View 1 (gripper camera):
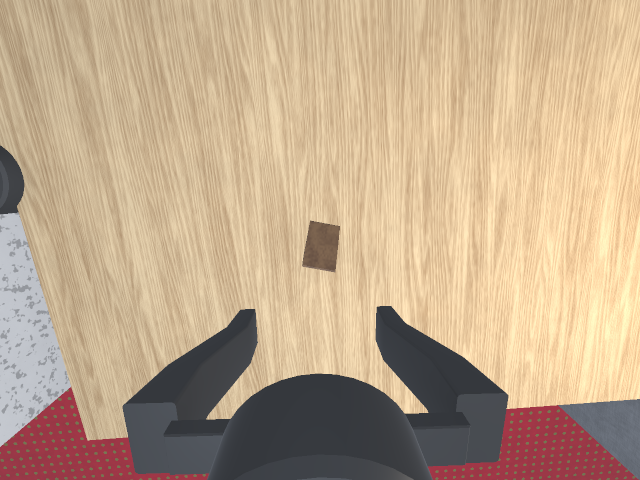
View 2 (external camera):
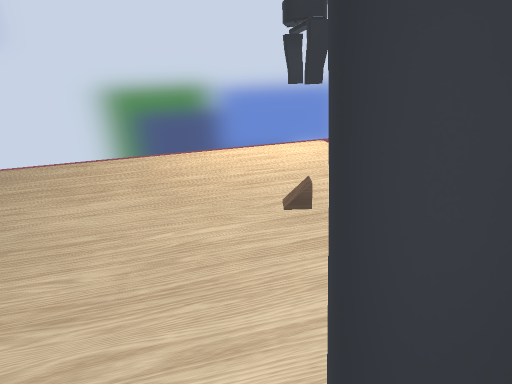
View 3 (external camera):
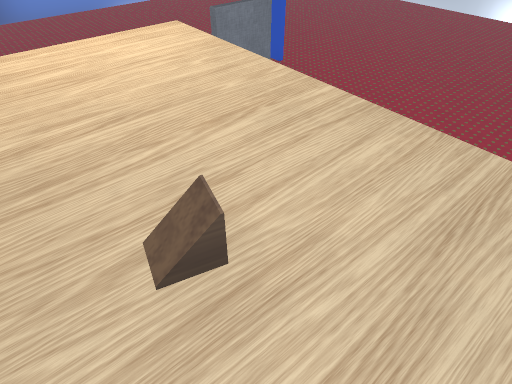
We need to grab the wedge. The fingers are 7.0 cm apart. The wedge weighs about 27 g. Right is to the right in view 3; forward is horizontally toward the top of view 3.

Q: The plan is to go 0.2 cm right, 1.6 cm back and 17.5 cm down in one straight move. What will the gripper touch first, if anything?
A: The wedge
